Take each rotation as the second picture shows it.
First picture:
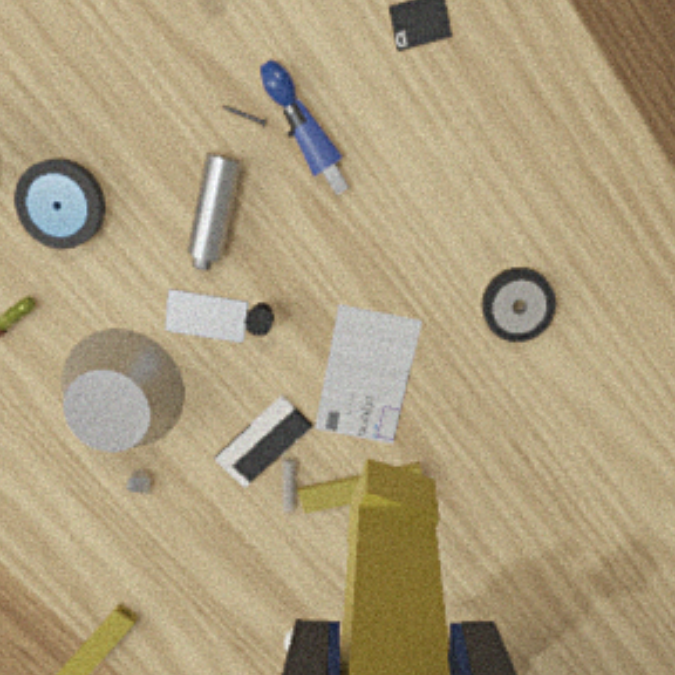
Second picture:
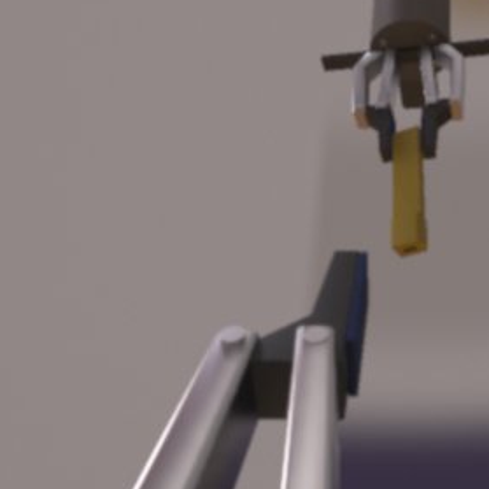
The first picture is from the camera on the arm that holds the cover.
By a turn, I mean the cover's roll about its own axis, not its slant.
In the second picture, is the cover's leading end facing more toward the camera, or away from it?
Toward
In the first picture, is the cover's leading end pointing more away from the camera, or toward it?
Away
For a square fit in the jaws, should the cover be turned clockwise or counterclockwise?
Clockwise
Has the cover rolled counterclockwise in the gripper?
Yes
